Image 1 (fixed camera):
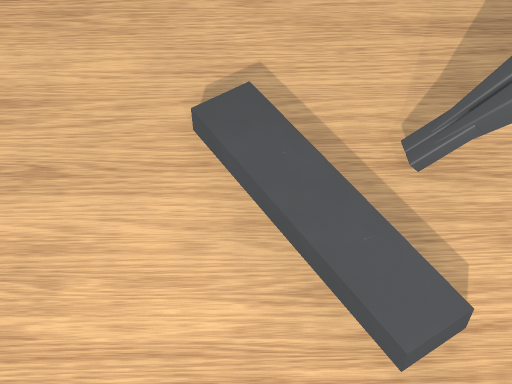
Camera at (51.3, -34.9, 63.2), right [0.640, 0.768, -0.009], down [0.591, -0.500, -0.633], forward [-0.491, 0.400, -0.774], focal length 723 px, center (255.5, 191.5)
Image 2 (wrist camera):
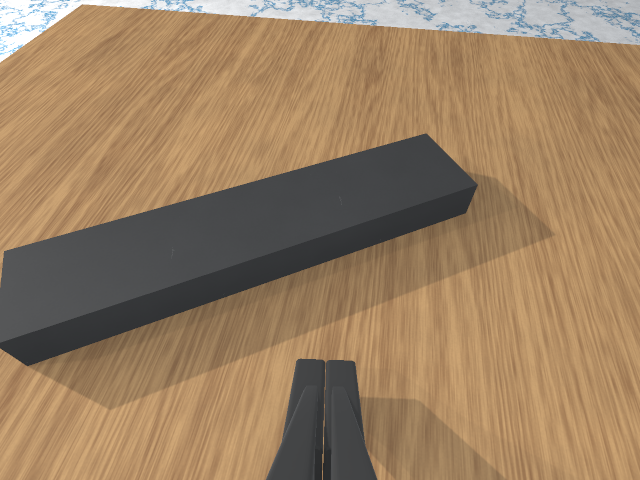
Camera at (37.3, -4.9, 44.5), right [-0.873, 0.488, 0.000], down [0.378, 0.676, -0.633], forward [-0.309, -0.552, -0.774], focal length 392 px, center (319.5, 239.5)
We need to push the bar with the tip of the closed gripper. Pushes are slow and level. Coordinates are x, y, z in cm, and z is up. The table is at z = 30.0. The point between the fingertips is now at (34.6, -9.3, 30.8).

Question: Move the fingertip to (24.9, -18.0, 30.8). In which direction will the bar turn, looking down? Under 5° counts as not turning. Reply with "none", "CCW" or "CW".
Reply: CCW
